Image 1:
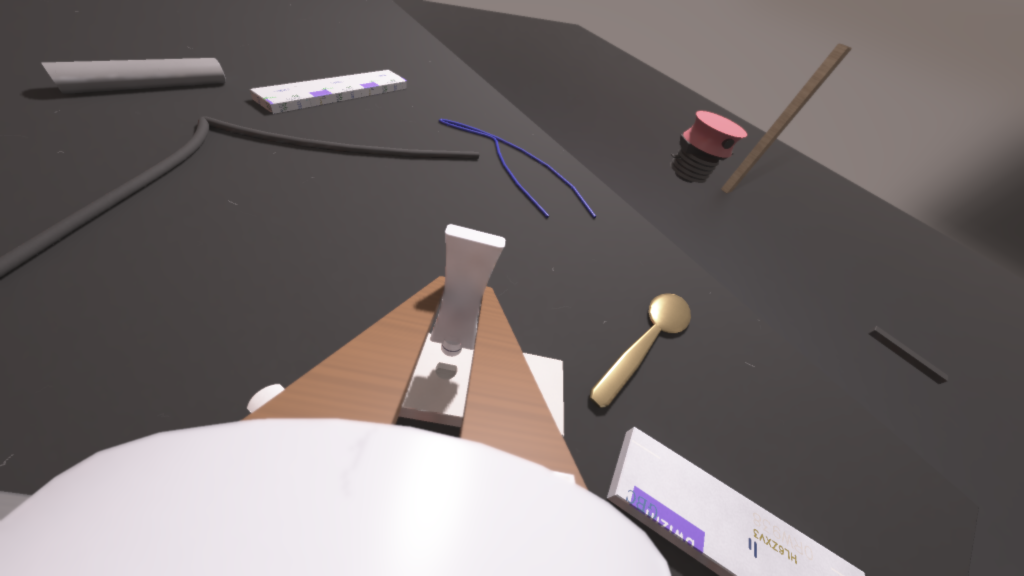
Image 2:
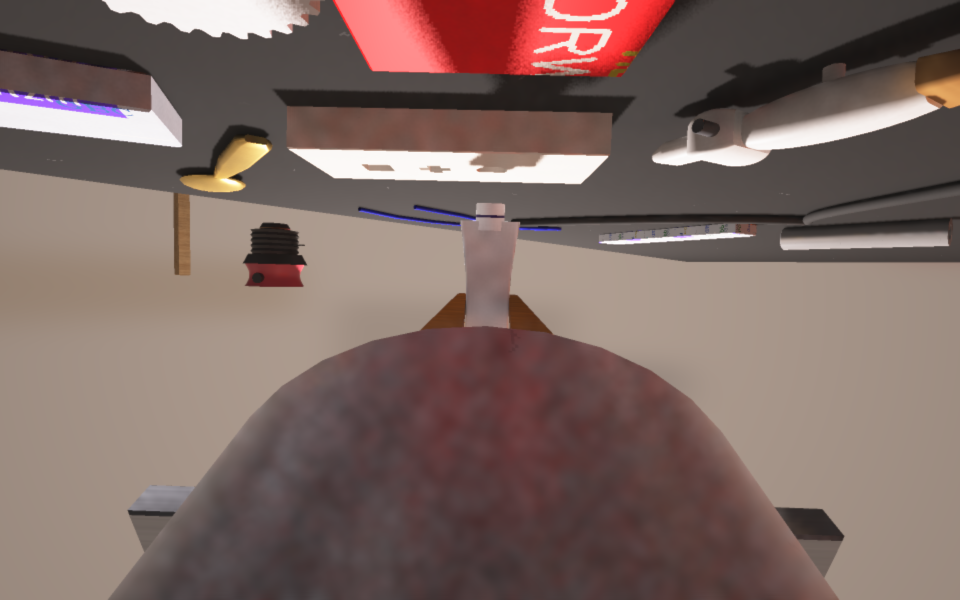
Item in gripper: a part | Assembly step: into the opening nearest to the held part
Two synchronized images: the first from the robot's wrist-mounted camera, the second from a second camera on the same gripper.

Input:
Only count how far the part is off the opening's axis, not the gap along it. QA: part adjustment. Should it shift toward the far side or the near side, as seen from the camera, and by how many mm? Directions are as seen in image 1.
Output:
Near side, 5.7 mm
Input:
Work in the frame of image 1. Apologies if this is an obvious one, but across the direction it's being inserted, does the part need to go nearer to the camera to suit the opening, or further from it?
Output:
nearer
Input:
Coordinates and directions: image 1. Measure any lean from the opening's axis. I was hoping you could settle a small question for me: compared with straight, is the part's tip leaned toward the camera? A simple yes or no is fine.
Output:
Yes
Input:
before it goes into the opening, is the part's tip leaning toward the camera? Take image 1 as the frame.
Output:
yes
